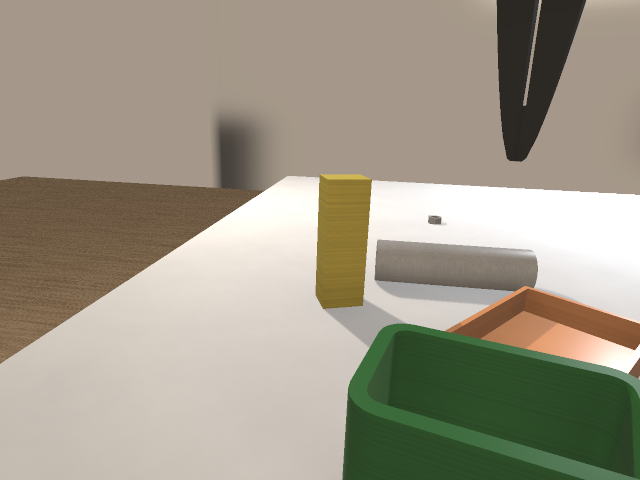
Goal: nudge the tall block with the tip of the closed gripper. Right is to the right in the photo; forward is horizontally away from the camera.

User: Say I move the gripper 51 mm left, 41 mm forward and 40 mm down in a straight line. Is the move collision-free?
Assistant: Yes.
